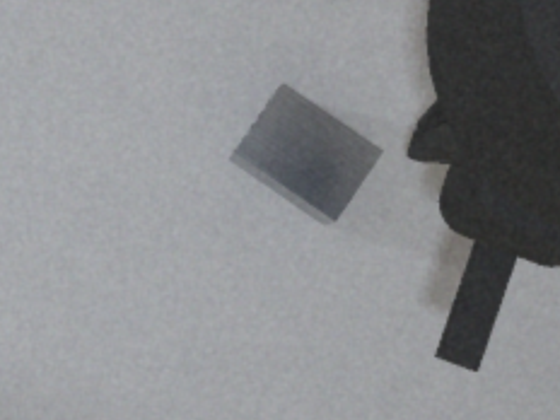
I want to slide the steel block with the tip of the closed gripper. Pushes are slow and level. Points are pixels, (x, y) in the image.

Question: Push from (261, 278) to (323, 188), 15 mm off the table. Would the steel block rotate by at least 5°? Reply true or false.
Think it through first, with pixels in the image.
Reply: In the image, it goes mostly up.
The center of mass is at (303, 155).
The push's line passes right of the center of mass.
Pushing up, right of the center of mass, turns it counterclockwise.
Answer: true
